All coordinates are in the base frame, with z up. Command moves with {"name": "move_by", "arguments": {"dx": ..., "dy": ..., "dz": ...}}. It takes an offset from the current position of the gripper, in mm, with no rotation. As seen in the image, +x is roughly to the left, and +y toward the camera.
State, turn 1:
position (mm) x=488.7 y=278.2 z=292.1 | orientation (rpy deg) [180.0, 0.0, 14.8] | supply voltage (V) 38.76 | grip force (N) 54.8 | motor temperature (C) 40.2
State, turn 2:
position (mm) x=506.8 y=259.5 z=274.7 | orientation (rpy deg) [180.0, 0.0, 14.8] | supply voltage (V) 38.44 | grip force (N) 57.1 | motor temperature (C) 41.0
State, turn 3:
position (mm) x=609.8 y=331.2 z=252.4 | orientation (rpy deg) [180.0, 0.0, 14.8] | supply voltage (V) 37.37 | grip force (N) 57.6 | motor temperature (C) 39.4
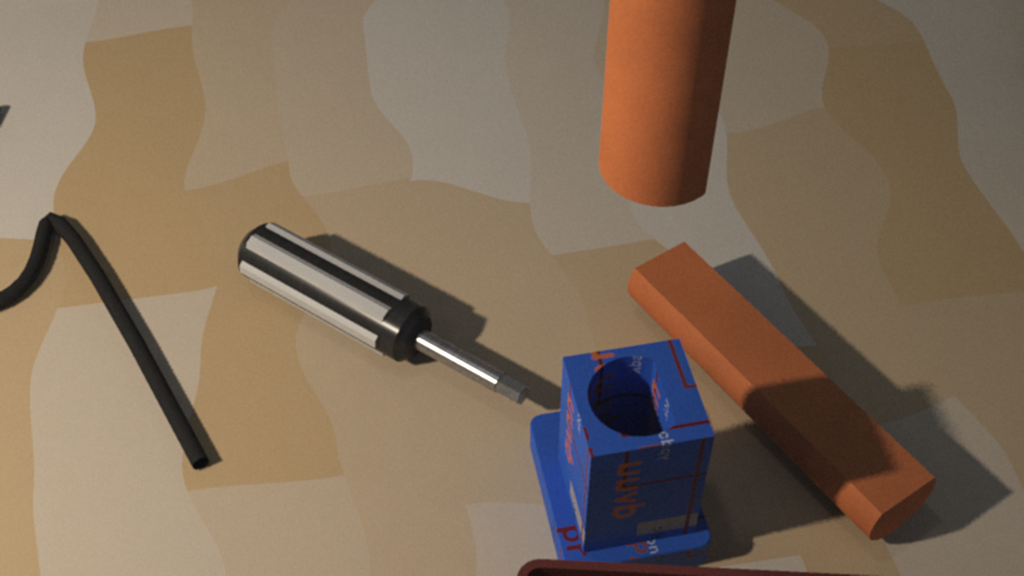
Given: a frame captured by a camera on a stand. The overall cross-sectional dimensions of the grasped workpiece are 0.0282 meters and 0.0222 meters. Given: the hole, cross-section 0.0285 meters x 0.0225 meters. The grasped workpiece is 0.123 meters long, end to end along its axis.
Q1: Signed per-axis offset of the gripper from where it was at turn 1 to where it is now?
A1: x=121.1 y=53.0 z=-39.7
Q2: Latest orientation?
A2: [180.0, 0.0, 14.8]
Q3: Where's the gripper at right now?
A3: x=609.8 y=331.2 z=252.4
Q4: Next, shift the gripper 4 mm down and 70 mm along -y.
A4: {"name": "move_by", "arguments": {"dx": 0.0, "dy": -70.0, "dz": -4.0}}
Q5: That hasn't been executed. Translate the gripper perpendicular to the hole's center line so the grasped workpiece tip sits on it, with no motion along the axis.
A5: {"name": "move_by", "arguments": {"dx": -1.4, "dy": 2.4, "dz": 0.0}}
